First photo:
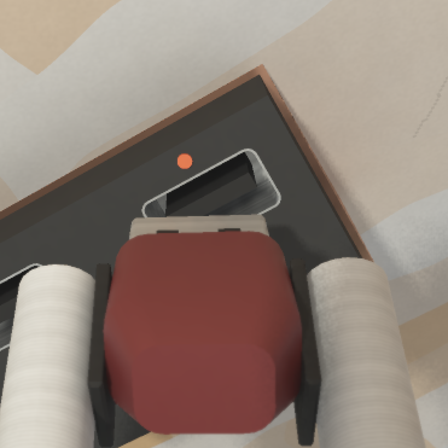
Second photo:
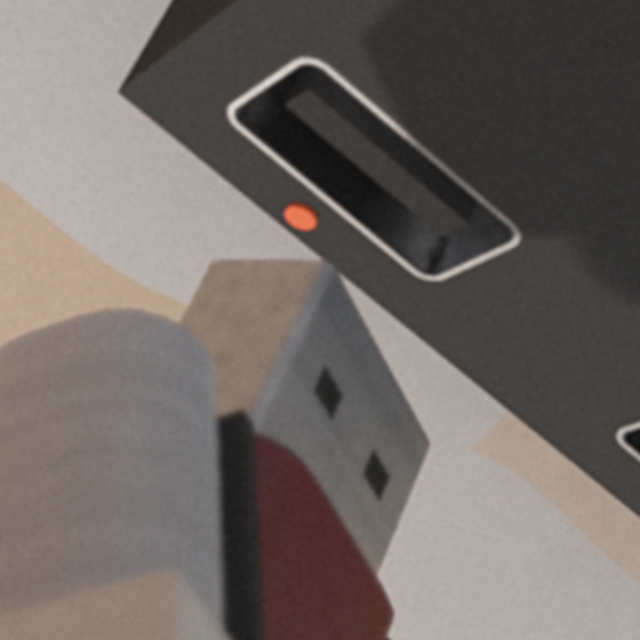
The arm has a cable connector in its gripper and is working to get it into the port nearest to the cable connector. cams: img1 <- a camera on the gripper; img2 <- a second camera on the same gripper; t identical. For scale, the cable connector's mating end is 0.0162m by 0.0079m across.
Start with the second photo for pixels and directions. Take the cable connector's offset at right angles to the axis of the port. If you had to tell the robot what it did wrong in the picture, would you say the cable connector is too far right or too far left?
I'd say it's too far right.
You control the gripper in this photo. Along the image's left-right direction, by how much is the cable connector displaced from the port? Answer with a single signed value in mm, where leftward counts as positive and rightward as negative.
-2 mm
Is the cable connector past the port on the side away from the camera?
Yes
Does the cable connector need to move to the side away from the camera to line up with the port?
No
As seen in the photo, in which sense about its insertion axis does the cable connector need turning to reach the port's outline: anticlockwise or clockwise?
anticlockwise
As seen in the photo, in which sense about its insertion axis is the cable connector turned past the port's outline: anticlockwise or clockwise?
clockwise
